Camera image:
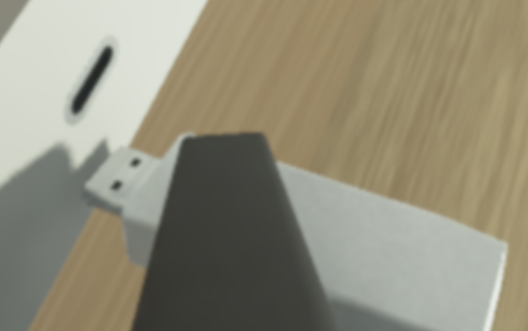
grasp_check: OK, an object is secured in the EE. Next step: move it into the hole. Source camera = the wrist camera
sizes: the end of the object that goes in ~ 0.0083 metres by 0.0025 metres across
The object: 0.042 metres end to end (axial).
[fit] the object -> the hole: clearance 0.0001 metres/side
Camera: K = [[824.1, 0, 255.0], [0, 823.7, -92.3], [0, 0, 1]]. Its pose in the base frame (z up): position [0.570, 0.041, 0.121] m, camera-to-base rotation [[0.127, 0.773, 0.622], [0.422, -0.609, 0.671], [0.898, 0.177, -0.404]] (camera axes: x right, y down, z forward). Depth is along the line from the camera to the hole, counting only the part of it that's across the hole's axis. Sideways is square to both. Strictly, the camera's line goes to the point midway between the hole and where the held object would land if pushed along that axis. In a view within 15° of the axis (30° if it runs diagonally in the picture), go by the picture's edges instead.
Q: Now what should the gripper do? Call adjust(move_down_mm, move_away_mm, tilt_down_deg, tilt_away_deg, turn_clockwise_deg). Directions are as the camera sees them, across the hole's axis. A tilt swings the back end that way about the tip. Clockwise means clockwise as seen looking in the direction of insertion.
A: adjust(-8.9, -6.7, 0, -1, -23)

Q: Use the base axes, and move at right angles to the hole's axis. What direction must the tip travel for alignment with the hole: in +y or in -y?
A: +y

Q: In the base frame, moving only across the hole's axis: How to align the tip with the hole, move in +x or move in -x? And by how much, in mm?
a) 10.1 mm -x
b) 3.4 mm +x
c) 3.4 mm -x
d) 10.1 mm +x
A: a

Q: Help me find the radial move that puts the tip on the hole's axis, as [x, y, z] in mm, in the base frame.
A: [-10.1, 4.7, 0.0]

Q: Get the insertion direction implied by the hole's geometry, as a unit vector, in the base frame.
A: [0.00, 0.00, -1.00]

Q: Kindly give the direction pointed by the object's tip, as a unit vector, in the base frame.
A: [-0.01, -0.01, -1.00]
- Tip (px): (102, 173)
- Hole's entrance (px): (92, 79)
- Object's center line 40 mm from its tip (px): (464, 307)
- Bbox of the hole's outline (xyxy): [70, 44, 112, 115]
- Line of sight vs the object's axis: 62°
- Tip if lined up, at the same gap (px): (103, 82)
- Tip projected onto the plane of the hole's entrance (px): (91, 169)
